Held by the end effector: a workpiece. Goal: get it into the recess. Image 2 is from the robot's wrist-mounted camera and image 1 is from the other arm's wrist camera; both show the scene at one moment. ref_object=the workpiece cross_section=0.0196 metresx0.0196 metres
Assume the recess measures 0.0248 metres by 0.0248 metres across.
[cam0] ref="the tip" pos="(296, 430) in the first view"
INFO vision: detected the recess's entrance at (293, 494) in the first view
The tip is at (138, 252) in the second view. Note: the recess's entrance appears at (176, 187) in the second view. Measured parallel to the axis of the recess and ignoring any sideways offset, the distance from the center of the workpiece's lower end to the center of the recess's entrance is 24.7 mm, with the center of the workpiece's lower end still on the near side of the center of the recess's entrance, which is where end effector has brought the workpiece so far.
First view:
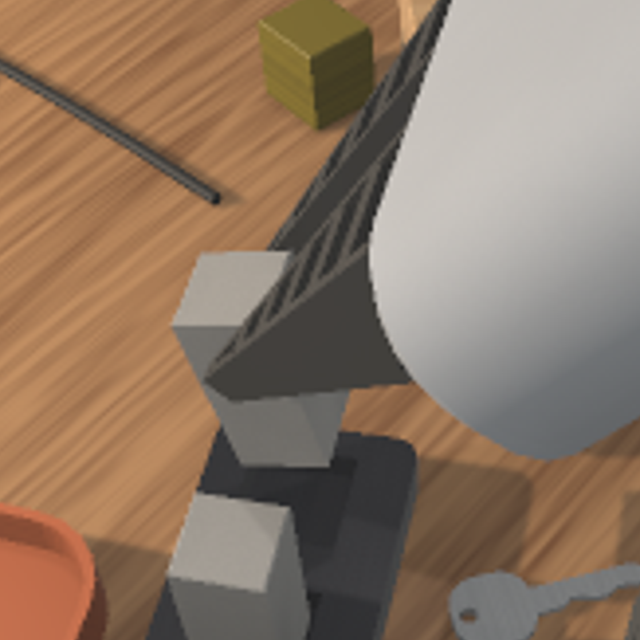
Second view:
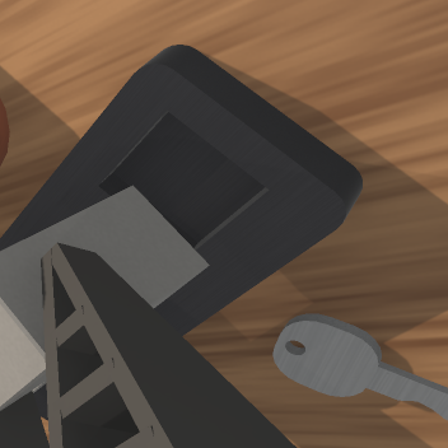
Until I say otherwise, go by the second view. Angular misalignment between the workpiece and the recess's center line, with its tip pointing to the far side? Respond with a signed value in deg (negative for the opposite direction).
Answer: 1.0

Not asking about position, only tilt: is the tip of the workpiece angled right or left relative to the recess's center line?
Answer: Right

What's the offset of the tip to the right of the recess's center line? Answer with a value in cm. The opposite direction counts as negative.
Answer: 0.3

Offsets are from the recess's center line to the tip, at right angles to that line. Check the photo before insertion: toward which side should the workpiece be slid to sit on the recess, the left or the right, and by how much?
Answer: The left, 3 mm
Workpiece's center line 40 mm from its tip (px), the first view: (238, 301)
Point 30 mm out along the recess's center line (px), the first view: (279, 413)
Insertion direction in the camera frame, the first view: [0.04, 0.64, 0.77]
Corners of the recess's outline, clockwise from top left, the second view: (166, 110), (269, 189), (185, 258), (98, 185)
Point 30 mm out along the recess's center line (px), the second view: (113, 255)
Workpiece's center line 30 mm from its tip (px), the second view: (39, 310)
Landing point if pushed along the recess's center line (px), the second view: (188, 197)
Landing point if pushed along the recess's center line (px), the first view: (306, 496)
